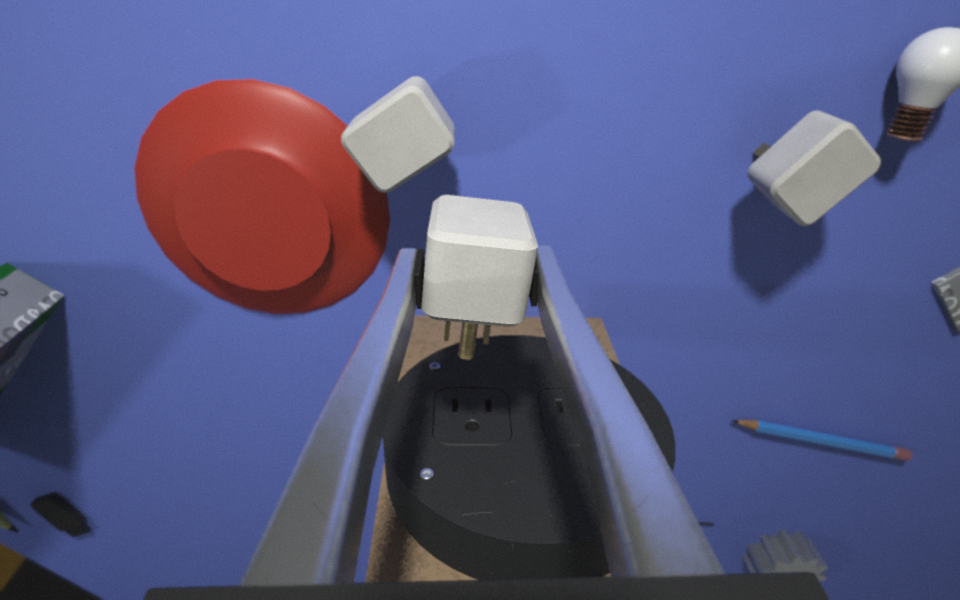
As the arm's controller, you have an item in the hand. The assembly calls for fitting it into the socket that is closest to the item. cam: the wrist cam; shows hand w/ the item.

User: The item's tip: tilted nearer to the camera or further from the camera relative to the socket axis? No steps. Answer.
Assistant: nearer

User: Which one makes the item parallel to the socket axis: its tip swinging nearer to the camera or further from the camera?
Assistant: further
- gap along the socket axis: 39.3 mm
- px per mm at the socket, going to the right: 2.7
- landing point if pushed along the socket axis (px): [463, 437]
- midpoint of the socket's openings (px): [471, 414]
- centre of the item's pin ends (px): [465, 346]

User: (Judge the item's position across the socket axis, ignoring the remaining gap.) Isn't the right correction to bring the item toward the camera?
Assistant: No

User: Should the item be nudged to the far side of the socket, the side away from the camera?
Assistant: Yes
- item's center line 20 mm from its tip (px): [473, 289]

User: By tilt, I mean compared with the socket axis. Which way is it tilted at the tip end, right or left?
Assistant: left

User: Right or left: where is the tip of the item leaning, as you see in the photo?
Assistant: left
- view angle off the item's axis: 59°
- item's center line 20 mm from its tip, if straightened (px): [467, 291]

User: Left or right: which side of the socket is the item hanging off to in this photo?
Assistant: left
